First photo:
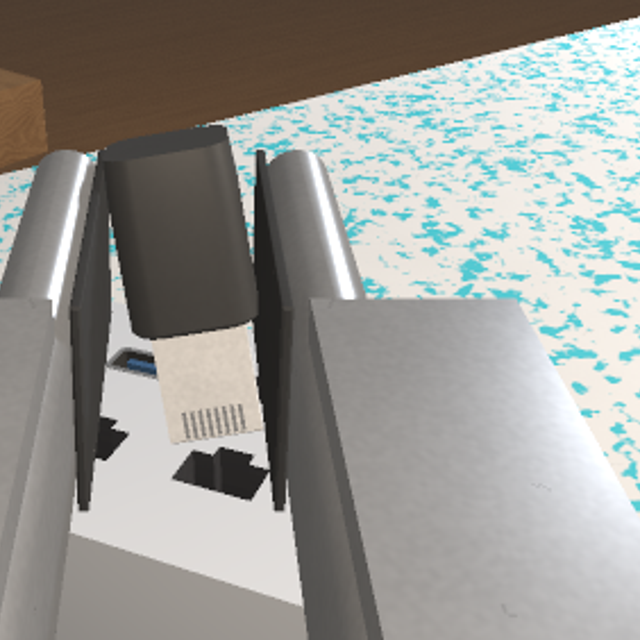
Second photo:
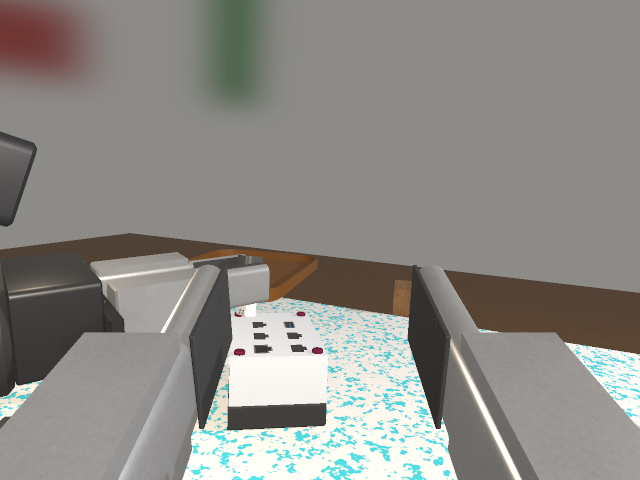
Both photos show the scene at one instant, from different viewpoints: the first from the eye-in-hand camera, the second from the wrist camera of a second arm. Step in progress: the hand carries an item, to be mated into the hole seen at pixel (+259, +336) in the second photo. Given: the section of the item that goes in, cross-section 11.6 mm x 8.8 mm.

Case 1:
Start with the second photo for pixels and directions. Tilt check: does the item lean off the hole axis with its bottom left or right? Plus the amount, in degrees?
left, 3°
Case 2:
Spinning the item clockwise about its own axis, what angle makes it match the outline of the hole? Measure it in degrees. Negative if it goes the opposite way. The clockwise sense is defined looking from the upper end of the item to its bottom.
26
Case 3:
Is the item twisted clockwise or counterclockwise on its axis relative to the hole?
counterclockwise
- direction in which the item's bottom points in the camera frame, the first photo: [0.17, 0.97, 0.16]
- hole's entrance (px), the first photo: (220, 474)
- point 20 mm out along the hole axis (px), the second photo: (260, 305)
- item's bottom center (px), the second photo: (245, 315)
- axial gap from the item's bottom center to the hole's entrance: 1.5 cm
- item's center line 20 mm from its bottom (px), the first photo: (189, 276)
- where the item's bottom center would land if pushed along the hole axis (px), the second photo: (244, 338)
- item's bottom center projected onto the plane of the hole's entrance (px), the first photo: (221, 524)
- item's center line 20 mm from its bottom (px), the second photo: (248, 283)
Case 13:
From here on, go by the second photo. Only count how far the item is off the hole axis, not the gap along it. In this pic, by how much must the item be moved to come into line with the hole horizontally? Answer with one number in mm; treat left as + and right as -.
-9 mm
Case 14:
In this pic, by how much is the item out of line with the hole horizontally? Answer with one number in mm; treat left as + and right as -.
+9 mm
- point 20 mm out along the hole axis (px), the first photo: (214, 348)
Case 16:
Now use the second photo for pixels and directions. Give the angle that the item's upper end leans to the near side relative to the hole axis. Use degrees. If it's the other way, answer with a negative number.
-10
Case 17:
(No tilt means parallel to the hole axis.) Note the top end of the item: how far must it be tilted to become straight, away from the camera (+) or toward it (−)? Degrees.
-10°
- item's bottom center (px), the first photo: (216, 425)
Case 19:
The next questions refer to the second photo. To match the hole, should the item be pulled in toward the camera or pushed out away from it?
Pushed out
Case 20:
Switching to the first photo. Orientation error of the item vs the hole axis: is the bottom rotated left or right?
right
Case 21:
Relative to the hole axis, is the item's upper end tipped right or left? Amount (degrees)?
left, 7°
